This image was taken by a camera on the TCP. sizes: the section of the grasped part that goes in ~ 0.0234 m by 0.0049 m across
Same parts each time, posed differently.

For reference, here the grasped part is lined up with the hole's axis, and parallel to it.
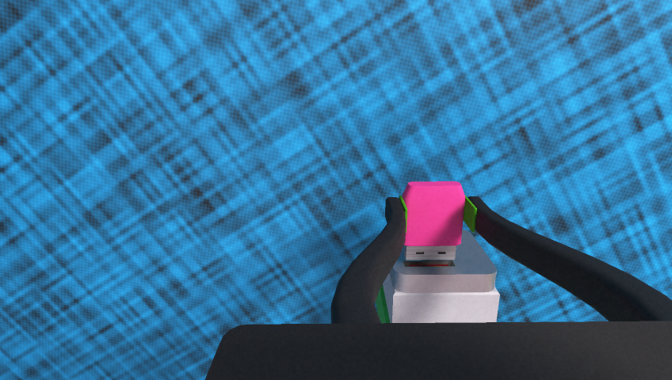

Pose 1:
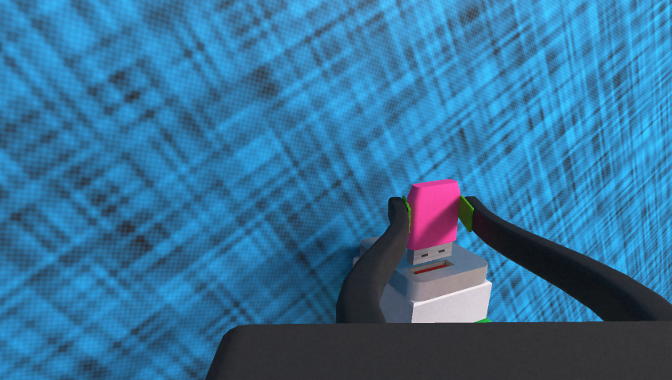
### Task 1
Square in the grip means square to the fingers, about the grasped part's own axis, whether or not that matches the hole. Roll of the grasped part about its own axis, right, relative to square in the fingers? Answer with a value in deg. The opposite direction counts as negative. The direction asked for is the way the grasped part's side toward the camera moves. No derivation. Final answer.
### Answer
29

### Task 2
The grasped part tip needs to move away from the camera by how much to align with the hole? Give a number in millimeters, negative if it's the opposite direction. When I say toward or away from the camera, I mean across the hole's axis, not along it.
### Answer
-1

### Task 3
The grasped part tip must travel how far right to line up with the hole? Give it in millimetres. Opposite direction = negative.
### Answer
1

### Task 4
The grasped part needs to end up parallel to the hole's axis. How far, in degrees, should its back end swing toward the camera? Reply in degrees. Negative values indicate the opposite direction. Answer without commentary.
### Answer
0

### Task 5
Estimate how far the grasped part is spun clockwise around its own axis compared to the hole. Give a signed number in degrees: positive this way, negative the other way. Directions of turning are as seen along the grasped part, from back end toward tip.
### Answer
0
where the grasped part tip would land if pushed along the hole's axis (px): [428, 265]

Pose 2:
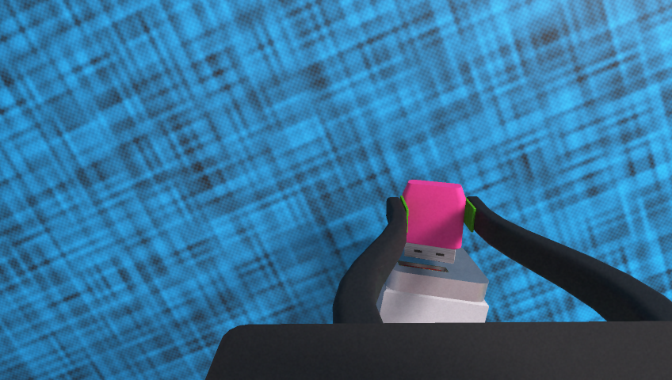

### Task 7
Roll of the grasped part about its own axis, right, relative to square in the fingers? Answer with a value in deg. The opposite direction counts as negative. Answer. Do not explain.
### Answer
-21

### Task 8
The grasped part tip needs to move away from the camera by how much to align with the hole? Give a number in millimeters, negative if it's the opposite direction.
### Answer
-1

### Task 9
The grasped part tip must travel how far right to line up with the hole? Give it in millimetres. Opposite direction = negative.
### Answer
-2

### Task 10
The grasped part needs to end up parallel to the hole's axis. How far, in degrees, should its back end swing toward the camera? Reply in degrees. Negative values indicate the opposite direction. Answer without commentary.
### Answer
-8

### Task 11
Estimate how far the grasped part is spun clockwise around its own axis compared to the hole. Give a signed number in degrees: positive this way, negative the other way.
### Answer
21
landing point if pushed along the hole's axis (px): [427, 266]

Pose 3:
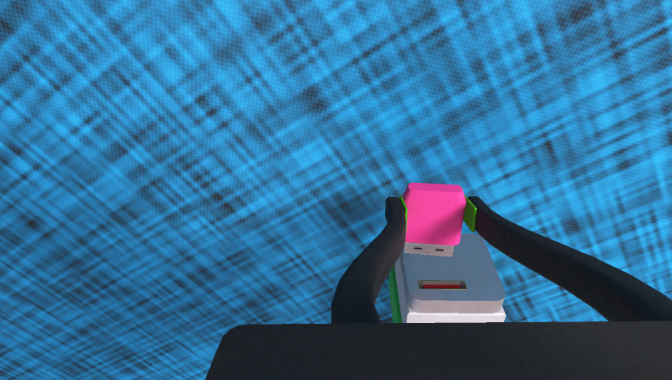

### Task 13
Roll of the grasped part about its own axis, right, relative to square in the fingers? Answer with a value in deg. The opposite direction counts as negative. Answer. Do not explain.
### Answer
-9

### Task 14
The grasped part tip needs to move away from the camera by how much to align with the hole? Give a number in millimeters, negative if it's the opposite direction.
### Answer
0

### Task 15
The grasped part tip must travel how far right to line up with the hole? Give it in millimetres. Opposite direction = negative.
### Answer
10

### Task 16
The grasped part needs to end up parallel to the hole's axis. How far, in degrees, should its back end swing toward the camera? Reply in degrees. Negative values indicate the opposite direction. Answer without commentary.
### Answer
3

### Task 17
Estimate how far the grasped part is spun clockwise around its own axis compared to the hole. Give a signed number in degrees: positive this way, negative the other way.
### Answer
8
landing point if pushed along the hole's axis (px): [423, 280]

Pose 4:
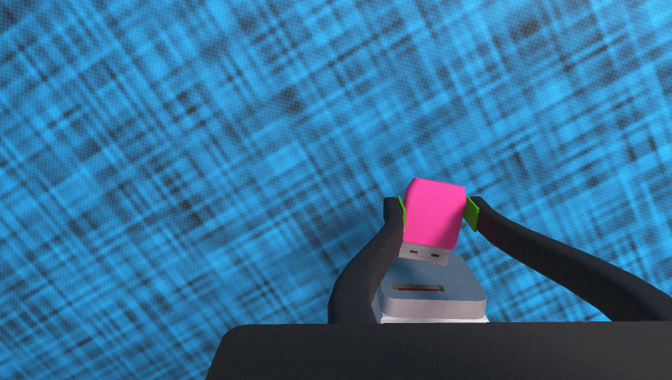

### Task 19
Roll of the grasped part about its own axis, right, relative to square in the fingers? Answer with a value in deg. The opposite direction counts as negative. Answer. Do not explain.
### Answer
3

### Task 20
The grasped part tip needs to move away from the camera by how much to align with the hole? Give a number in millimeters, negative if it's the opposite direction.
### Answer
-3

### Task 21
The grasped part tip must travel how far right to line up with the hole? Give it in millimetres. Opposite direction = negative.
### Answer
0

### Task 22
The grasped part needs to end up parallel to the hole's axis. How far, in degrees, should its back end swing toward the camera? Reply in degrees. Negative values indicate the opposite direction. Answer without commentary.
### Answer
10

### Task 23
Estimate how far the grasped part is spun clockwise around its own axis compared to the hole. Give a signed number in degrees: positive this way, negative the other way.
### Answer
-2
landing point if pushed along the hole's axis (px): [418, 285]

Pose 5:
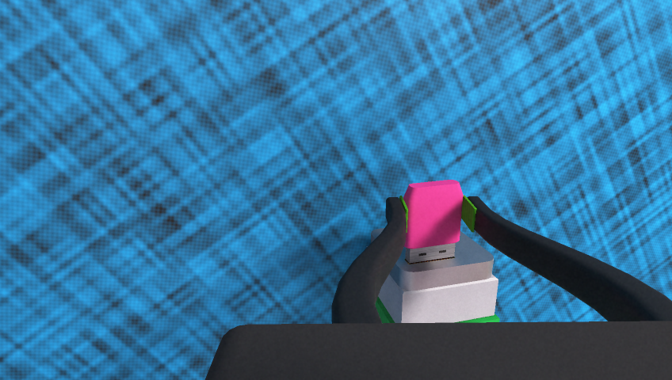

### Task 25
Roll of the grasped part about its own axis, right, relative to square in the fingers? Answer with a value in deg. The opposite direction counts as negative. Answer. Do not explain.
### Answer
15

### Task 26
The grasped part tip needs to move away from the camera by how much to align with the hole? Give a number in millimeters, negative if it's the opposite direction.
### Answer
0

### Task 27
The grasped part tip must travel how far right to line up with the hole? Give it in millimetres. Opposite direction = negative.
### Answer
0

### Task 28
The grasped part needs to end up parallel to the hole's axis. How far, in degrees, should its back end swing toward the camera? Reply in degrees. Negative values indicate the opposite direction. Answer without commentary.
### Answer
0

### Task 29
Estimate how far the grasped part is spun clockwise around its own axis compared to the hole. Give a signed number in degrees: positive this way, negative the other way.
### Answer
0
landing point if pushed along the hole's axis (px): [429, 258]

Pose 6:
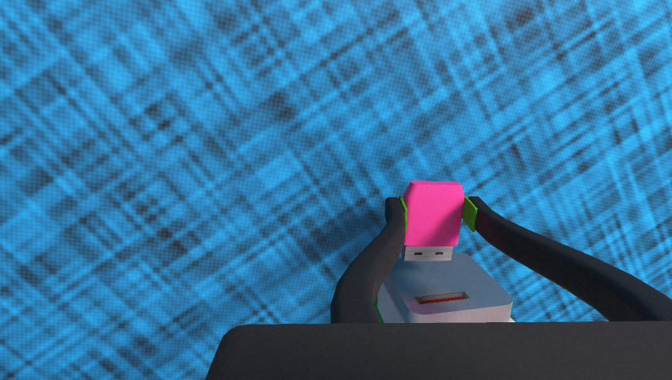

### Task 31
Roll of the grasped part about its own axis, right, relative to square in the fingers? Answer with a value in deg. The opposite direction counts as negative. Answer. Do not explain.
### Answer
9

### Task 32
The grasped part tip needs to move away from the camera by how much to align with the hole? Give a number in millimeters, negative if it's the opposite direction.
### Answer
-14

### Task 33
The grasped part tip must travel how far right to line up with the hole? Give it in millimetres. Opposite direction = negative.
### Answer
9

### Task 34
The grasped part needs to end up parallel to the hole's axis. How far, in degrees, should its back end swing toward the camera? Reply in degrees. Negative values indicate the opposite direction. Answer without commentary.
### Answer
4

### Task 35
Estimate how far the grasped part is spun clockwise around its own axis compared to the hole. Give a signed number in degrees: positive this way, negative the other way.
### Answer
1
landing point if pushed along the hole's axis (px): [424, 279]
